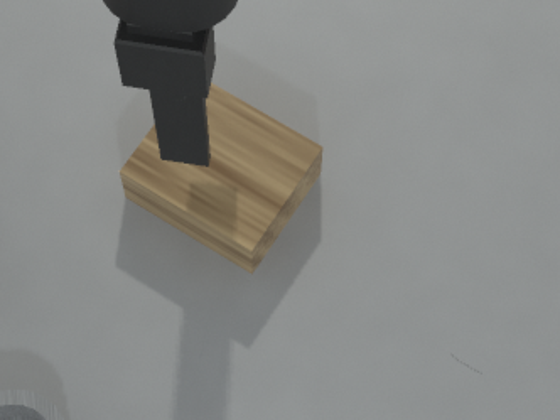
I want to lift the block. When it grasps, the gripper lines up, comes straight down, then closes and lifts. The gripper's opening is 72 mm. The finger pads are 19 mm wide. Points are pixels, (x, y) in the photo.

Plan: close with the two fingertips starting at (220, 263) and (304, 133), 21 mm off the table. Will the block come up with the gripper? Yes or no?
Yes
